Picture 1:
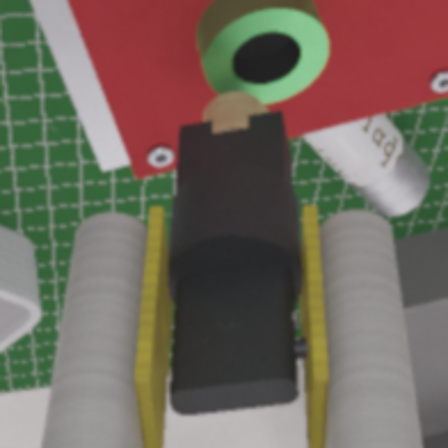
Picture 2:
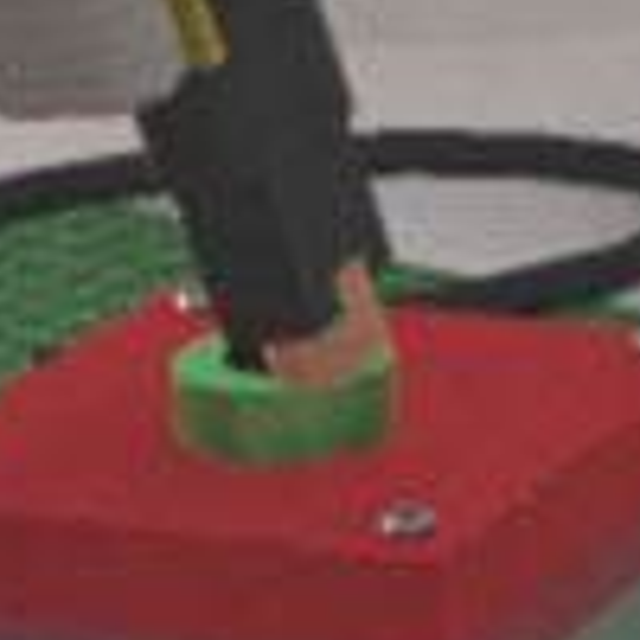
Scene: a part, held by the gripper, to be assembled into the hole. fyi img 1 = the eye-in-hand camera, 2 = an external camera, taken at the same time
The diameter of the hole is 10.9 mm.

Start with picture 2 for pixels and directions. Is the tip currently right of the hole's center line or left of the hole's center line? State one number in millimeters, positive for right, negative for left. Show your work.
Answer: Tip at (332, 362), hole at (283, 356)
Gap along the axis ≈ 2.3 mm
Pushed straight in, it lands at (334, 388)
Its miss has a component of 48.6 px right
Scale that way ≈ 11.68 px/mm
Offset = 48.6 / 11.68 = 4.2 mm
=> 4.2
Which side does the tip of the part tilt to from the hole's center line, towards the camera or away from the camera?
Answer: away
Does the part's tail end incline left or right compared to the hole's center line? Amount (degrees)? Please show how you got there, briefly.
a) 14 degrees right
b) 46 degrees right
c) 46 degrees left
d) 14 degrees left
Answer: Tip at (332, 362)
30 mm back along its center line: (221, 44)
If it were straight, that would be at (310, 20)
The difference has a component of 90.1 px left
At about 12.03 px/mm, that's 90.1 / 12.03 = 7.5 mm
Its tail end leans asin(7.5 / 30) = 14° that way, so its tip points right
=> d
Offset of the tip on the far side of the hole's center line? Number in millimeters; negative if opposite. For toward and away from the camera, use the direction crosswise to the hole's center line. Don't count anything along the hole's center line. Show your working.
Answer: Picture 2: tip at (332, 362), hole at (283, 356)
Picture 1: tip at (236, 117), hole at (266, 58)
Let g be the gap along the axis, d the offset away from picture 2's camera, and s the offset to the right in picture 2
s ≈ 4.2 mm
In picture 2 it looks -0.8 mm out along the axis: 0.95 g + 0.31 d = -0.8
In picture 1 it looks -7.2 mm across the axis (right is positive): 0.91 d + 0.41 s = -7.2
Solving: g = 2.4 mm, d = -9.8 mm
=> -9.8
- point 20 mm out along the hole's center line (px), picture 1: (298, 157)
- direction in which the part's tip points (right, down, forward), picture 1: [-0.02, -0.68, 0.73]
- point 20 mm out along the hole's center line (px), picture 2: (268, 134)
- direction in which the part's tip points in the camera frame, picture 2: [0.29, 0.88, 0.37]
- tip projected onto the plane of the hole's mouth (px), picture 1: (233, 106)
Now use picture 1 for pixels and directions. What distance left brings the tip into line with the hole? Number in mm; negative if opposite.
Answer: -7.0
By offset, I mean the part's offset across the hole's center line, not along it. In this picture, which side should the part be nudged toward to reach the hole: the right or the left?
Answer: It should be nudged toward the right.
